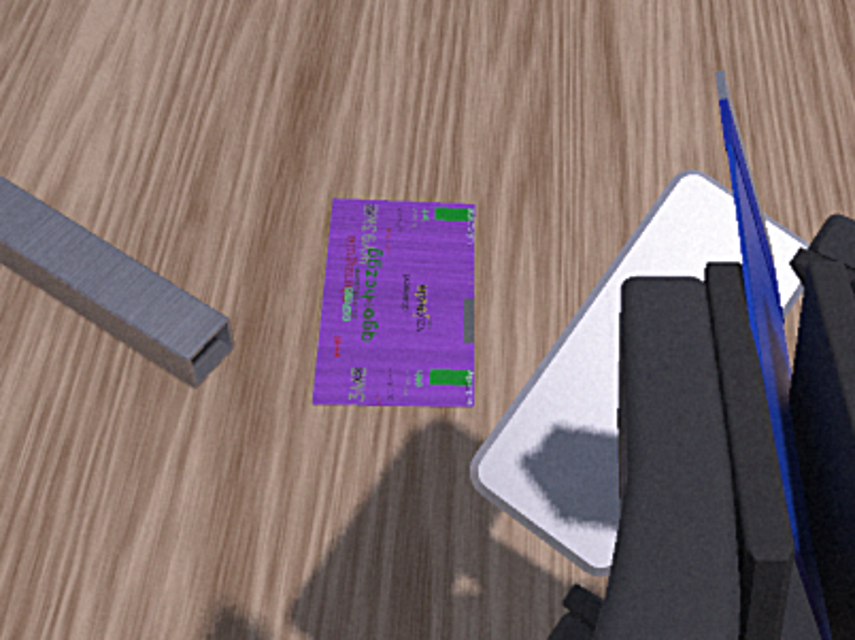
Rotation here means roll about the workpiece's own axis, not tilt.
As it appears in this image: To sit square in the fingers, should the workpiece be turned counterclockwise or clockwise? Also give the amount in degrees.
Clockwise, 17.2°

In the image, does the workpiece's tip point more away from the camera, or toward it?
Away

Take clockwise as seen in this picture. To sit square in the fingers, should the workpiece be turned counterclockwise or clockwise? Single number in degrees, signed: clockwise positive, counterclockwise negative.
17.2
